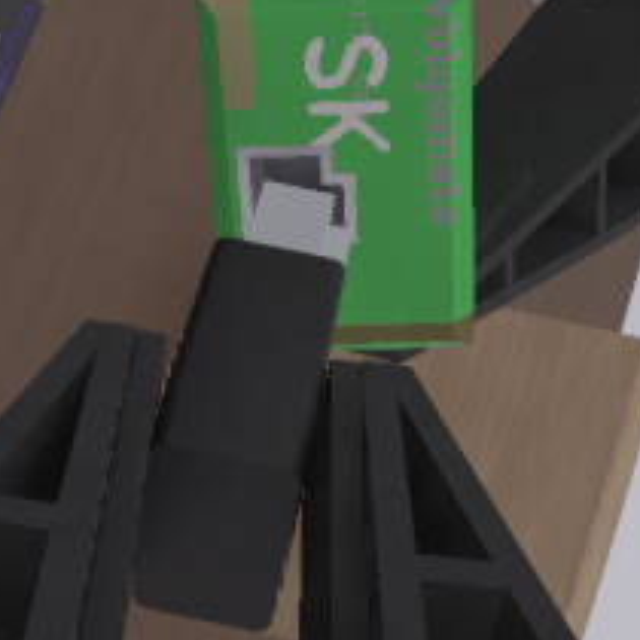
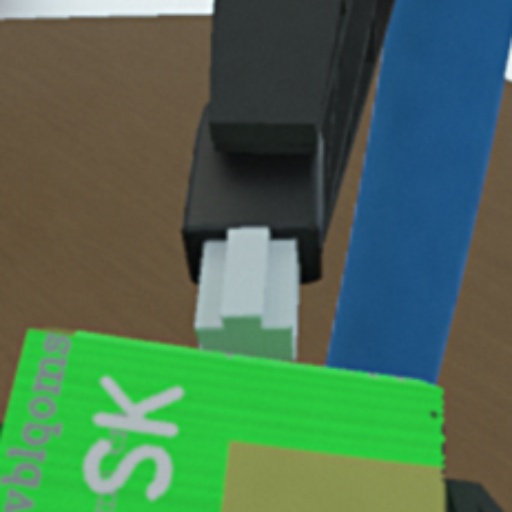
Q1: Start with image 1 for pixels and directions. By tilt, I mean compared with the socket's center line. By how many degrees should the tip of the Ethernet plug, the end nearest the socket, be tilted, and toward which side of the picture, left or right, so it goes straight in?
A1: 4° to the left

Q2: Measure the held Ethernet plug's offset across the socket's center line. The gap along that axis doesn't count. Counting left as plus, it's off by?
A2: -0.6 mm

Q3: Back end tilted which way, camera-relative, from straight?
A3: Away from the camera.

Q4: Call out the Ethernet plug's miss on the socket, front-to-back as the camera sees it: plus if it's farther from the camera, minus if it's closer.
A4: -3.8 mm

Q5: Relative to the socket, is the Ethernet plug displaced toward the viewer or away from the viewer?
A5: Toward the viewer

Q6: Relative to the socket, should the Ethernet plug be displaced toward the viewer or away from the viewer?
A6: Away from the viewer

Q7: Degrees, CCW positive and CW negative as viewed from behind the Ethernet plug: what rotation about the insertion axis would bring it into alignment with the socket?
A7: 12°

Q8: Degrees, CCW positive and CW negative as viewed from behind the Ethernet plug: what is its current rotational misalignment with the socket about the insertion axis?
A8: -12°

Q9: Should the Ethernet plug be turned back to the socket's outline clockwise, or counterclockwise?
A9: counterclockwise
